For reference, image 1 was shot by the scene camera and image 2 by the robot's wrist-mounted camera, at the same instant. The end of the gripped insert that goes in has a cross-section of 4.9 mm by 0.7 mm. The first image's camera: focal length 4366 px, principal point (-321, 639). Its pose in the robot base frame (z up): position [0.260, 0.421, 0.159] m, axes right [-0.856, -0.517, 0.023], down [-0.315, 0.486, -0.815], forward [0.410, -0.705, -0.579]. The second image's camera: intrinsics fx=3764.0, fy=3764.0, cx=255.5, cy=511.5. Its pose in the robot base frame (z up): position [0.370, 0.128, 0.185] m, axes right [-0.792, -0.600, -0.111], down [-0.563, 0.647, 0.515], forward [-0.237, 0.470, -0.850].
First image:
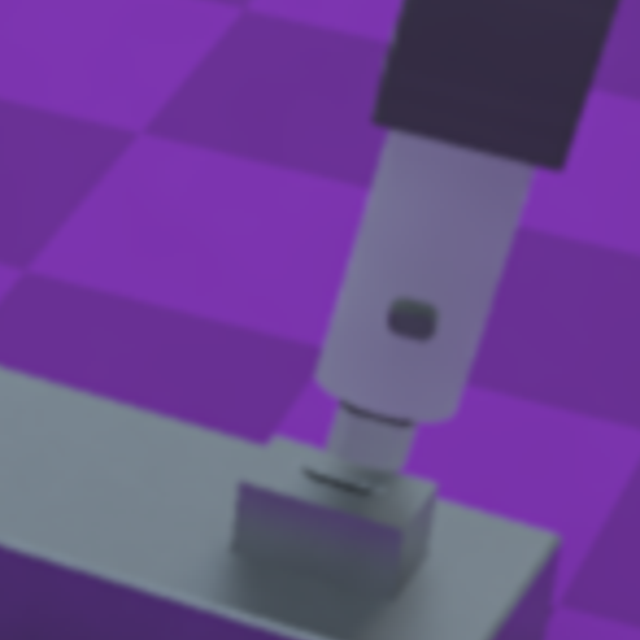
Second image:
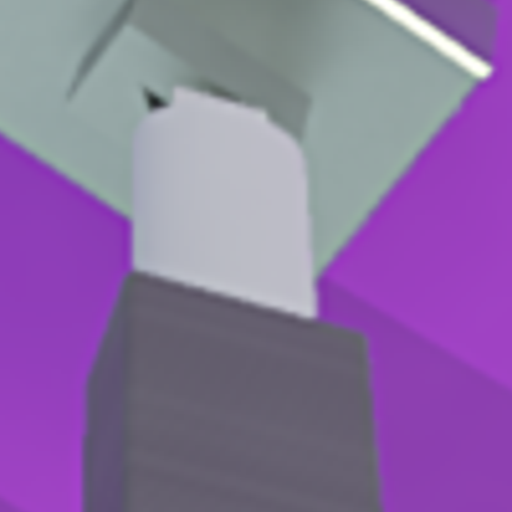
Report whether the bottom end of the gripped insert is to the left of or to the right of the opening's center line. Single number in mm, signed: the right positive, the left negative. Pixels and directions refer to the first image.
1.4

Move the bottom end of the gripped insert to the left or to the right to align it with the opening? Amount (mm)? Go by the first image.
1.4 mm left

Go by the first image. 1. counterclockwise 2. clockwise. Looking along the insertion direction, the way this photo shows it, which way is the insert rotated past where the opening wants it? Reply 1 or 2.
1

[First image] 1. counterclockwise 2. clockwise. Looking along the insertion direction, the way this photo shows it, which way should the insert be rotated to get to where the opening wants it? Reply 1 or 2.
2

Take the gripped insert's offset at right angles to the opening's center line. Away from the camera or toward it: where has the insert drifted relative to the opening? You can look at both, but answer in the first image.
Away from it

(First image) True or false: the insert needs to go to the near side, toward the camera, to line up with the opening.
True

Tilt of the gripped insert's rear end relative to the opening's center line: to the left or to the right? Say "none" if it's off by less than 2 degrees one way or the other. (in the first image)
Right

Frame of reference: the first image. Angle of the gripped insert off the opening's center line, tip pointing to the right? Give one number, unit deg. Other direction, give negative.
-8.2

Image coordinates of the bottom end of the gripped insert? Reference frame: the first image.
(363, 462)

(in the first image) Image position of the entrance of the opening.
(338, 482)

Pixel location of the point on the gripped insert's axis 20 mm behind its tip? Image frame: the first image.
(450, 187)

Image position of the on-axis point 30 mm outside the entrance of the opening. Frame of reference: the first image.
(396, 43)

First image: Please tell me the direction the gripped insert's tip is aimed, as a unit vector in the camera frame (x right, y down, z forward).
[-0.16, 0.78, 0.60]

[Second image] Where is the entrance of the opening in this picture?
(182, 125)

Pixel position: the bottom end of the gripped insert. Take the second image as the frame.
(218, 104)

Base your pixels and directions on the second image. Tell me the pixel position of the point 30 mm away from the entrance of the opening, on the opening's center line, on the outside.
(95, 417)

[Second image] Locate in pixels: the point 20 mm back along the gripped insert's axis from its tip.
(224, 310)

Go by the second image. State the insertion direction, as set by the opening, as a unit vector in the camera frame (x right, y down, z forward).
[0.11, -0.51, 0.85]

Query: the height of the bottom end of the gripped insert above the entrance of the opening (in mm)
0.4

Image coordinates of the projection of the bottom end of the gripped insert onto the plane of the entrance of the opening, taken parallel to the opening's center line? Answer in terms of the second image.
(219, 101)

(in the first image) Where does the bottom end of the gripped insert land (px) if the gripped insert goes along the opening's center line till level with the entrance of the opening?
(362, 468)

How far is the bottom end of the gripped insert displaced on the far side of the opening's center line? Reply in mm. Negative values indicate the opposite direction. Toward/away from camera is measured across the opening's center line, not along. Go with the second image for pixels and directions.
-1.9
